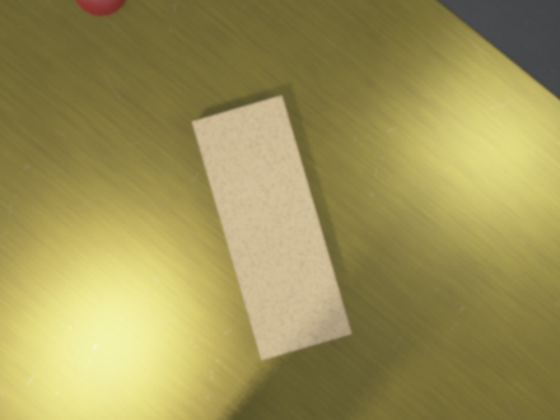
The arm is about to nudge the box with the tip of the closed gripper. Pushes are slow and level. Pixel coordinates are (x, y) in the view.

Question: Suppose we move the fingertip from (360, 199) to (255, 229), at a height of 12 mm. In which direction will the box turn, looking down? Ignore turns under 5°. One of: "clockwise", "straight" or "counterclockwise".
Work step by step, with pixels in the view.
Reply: In the view, it goes mostly left.
The center of mass is at (271, 224).
The push's line passes through the center of mass.
Pushing left, through the center of mass, slides it with almost no turn.
Answer: straight
